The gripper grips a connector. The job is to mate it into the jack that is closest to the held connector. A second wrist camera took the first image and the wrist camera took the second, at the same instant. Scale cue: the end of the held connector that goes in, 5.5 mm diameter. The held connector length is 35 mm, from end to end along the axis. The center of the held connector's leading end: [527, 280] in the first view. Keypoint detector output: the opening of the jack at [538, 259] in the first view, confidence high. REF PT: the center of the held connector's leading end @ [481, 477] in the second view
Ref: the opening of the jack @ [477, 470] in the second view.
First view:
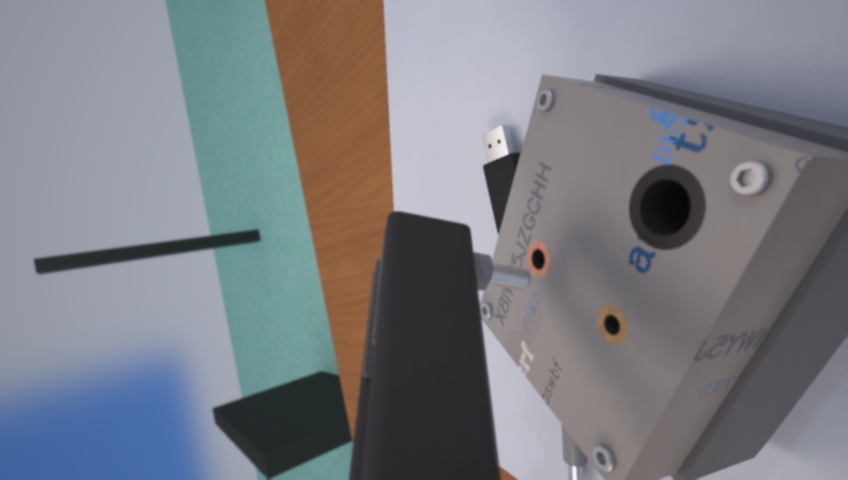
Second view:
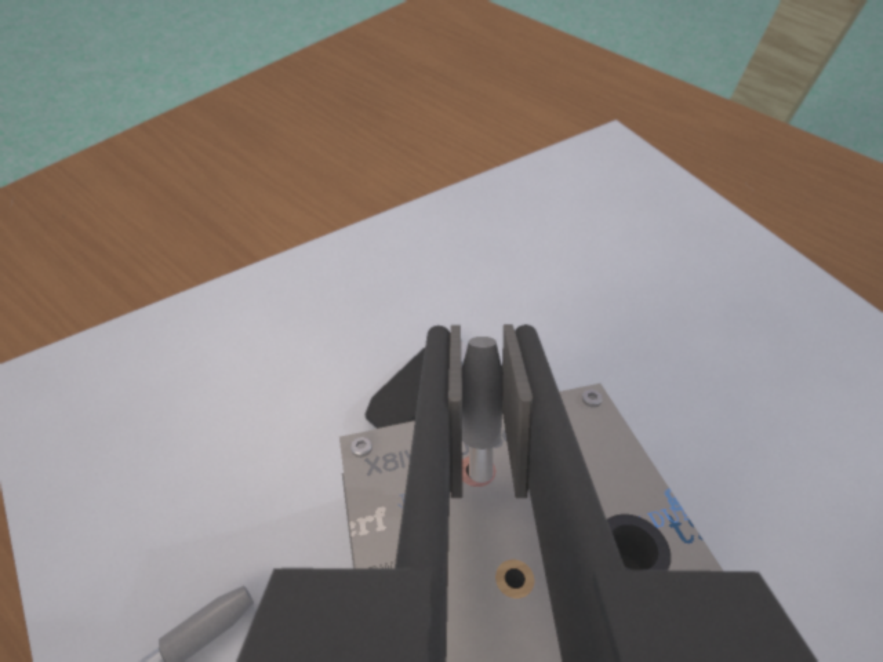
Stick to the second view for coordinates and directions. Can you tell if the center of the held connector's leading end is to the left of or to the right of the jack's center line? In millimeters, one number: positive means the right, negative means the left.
1.1
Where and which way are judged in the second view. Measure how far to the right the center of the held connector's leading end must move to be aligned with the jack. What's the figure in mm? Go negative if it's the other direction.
-1.1
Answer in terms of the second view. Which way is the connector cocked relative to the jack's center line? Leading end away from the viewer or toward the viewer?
Toward
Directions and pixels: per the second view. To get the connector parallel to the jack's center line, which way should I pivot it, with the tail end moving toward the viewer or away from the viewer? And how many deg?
Toward, 19°
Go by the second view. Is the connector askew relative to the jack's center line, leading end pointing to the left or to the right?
Right
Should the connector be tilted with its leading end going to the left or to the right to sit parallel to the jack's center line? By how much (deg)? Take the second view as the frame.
Left, 2°
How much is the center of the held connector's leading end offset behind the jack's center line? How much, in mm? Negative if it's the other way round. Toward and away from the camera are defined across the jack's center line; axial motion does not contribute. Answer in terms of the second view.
-7.2
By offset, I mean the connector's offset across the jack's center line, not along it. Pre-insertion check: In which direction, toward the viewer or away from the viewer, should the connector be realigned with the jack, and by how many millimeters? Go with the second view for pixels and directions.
Away from the viewer, 7.2 mm
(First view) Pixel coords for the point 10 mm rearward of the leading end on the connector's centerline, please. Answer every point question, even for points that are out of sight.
[489, 273]
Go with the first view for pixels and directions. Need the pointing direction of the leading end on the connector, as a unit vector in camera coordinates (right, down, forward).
[0.97, 0.18, 0.16]
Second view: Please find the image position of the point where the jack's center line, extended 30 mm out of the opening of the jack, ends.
[480, 390]
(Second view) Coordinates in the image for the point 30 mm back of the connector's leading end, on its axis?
[482, 361]
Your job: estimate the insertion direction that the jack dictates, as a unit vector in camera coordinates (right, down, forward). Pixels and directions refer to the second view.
[0.02, 0.75, 0.66]
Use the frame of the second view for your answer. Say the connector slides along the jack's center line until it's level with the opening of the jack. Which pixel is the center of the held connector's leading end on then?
[480, 495]
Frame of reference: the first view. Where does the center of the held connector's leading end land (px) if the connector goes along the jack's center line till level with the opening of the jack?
[552, 278]
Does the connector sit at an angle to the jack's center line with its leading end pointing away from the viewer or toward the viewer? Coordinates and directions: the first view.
Toward
